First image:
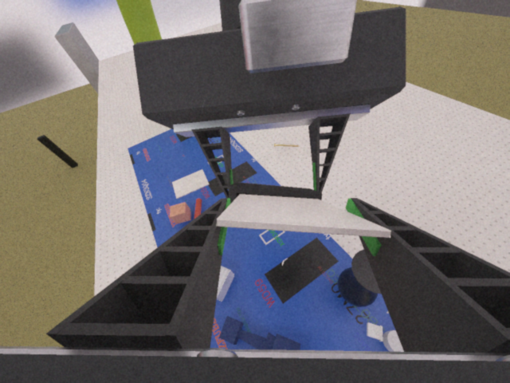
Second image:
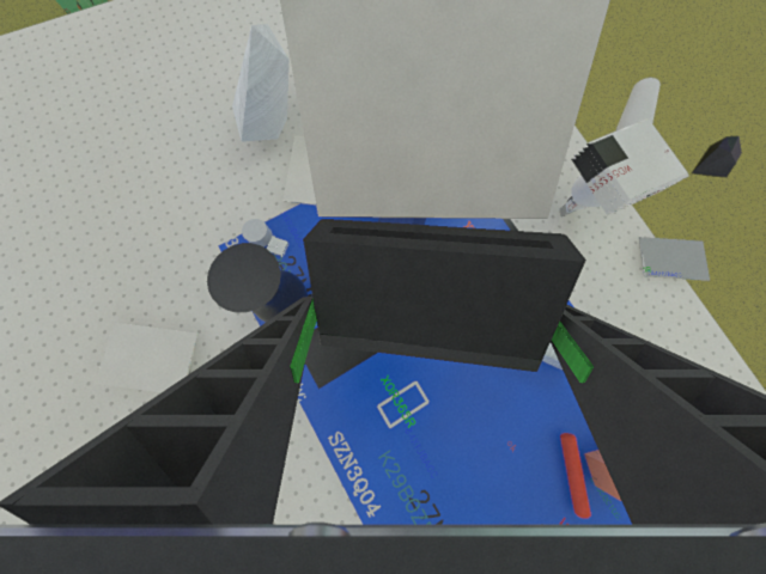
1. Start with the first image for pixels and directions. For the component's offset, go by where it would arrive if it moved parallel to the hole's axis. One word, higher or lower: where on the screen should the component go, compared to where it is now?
lower

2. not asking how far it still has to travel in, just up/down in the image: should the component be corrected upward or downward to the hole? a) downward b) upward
a

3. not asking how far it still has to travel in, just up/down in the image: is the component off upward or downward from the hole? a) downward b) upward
b

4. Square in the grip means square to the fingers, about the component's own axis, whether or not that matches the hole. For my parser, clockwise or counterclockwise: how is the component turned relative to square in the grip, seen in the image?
clockwise

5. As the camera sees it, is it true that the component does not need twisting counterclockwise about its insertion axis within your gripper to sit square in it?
No

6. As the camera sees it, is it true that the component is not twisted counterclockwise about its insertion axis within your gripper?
Yes

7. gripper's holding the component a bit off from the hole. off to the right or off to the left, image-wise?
to the right

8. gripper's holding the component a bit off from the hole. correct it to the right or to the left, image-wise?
to the left

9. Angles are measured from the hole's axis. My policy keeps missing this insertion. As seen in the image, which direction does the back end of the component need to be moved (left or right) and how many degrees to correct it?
Left, 3 degrees

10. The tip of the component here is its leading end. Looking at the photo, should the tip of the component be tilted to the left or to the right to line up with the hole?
To the right.
